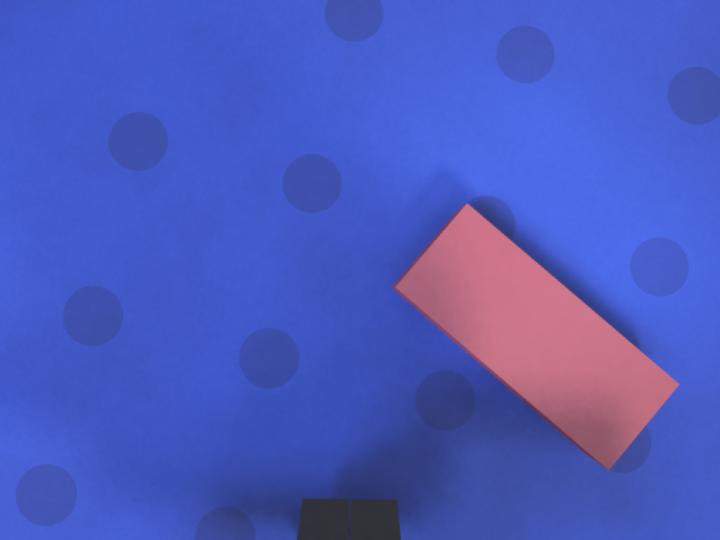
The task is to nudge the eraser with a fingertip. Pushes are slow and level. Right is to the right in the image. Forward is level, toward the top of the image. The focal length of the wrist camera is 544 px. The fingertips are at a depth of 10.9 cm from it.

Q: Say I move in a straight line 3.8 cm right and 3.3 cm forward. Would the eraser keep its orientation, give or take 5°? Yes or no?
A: No

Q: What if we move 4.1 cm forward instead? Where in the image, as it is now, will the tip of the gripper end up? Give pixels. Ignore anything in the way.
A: (349, 325)
